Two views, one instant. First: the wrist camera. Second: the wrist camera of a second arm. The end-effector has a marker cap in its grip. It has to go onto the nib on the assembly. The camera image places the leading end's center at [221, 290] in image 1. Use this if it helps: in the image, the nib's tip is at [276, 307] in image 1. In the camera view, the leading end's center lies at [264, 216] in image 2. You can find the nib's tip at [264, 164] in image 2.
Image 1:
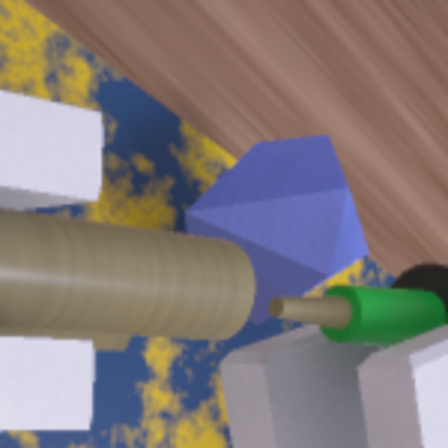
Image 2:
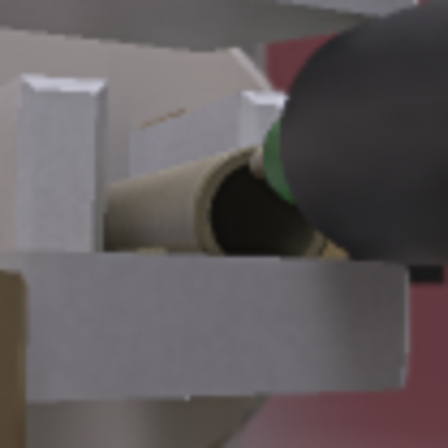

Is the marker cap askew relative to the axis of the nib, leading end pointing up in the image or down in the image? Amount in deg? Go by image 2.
1.1° up
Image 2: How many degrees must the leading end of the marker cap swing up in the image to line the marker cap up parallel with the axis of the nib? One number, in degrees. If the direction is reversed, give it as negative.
-1.1
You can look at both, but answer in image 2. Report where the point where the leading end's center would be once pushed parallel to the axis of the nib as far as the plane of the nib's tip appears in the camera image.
[283, 215]
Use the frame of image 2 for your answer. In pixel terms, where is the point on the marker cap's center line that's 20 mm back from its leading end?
[195, 226]
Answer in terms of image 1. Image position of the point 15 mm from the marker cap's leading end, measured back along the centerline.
[107, 278]
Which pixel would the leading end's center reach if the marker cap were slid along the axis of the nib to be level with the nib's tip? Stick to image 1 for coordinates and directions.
[252, 293]
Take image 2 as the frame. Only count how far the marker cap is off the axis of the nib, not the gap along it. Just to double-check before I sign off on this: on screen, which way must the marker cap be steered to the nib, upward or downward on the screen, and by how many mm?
Upward, 3.7 mm
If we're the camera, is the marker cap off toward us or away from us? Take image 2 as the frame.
away from us
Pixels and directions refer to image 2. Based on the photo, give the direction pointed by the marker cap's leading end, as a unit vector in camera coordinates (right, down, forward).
[0.48, -0.03, -0.88]
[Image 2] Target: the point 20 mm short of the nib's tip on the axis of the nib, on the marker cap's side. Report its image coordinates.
[192, 176]
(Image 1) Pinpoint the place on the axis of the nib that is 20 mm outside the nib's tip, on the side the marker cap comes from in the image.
[128, 293]
